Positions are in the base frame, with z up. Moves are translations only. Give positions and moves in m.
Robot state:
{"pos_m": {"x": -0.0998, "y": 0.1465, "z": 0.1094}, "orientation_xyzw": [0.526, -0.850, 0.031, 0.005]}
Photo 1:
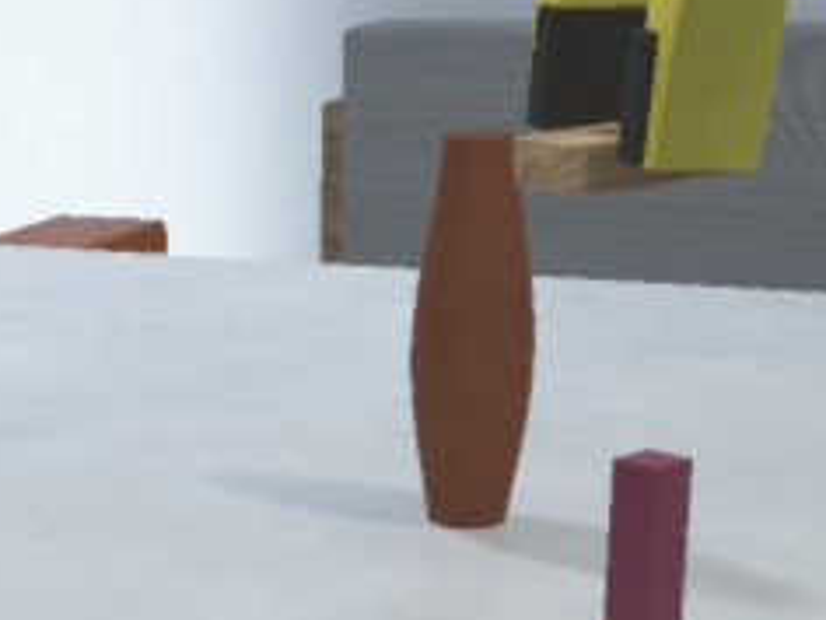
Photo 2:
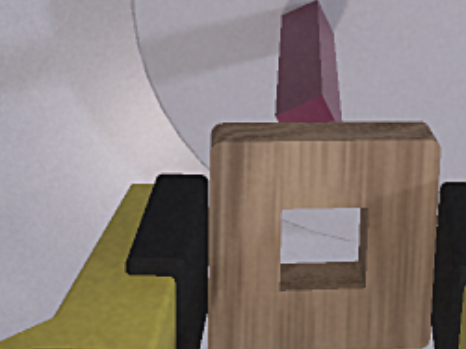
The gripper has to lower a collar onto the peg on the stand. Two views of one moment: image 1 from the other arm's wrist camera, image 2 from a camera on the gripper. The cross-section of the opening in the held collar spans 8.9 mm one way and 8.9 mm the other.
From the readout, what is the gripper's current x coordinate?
-0.0998
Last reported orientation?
[0.526, -0.850, 0.031, 0.005]
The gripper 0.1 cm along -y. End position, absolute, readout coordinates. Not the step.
{"x": -0.0998, "y": 0.1455, "z": 0.1094}
